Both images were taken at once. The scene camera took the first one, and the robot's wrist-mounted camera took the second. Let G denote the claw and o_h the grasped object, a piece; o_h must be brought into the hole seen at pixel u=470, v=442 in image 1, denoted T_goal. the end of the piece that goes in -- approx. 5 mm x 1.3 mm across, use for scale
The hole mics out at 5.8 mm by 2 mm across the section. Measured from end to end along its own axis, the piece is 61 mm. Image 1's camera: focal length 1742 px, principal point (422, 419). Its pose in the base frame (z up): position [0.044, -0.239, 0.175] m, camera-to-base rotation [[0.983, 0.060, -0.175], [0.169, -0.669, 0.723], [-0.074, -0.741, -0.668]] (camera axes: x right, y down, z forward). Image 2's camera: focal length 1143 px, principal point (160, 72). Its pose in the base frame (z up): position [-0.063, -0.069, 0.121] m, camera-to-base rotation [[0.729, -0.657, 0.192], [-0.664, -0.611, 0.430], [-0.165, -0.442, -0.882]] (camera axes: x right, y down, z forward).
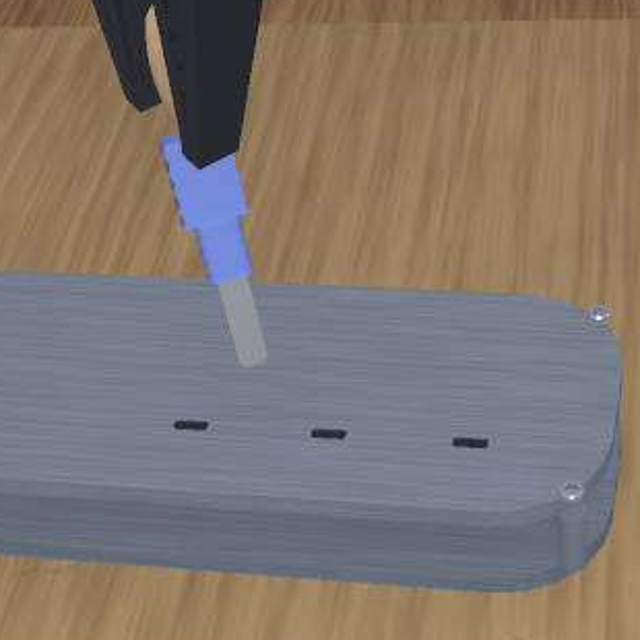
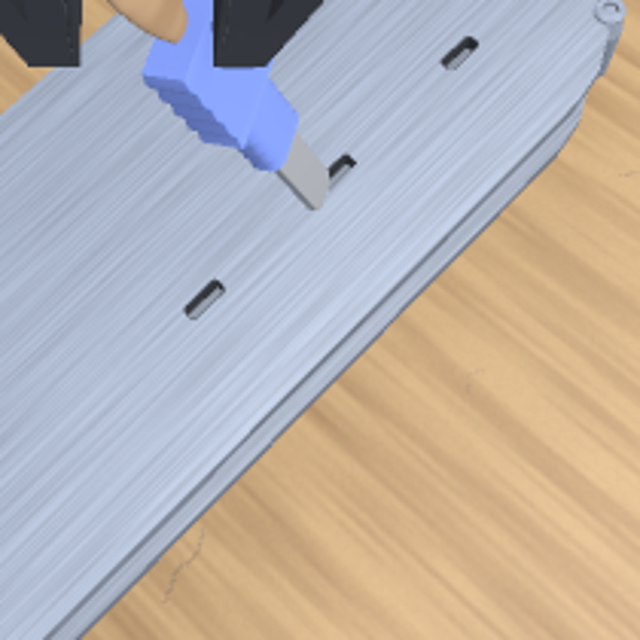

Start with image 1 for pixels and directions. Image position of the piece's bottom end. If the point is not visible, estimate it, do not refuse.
(254, 364)
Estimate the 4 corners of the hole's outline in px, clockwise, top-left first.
(454, 437), (487, 439), (486, 447), (452, 445)
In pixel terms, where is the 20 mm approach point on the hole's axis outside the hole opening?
(463, 352)
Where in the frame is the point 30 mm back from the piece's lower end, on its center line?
(208, 193)
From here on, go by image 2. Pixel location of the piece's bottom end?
(322, 194)
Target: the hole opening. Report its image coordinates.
(459, 53)
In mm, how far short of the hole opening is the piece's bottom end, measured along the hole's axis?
21 mm
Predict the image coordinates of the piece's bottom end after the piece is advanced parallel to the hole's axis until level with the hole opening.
(328, 249)
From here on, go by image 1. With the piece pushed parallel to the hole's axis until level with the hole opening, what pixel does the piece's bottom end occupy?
(271, 457)
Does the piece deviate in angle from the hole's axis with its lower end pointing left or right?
right
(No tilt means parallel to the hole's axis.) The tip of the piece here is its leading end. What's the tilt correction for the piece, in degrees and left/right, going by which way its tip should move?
6° left
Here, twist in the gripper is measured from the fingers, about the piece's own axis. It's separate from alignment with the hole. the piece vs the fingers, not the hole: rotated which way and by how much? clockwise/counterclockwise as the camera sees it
clockwise, 21°
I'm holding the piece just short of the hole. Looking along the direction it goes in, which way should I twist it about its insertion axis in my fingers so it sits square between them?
Counterclockwise
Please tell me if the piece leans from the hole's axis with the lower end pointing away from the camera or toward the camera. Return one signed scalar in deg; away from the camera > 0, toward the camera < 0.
-15
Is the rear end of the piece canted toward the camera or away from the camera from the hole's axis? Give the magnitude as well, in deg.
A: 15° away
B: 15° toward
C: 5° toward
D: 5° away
A
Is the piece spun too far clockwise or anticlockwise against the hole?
anticlockwise
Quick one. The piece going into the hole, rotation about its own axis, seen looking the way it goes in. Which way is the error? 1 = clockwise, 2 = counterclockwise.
2
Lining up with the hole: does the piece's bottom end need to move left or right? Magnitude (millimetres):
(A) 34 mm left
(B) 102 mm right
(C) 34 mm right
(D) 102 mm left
C
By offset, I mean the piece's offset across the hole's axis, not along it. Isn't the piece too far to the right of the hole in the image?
No
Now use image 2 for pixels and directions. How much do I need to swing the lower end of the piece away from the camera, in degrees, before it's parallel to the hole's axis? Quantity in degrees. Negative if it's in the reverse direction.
+1
